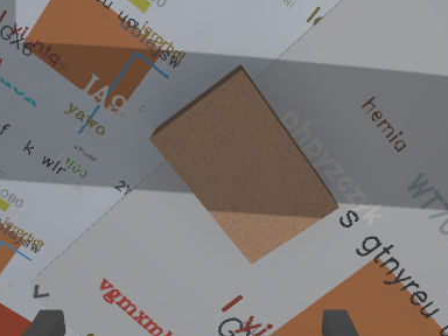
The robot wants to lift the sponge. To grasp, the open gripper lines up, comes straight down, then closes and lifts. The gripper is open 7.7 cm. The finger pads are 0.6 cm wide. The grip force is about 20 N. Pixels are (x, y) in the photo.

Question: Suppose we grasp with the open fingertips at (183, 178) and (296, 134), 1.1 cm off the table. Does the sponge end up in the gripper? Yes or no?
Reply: Yes
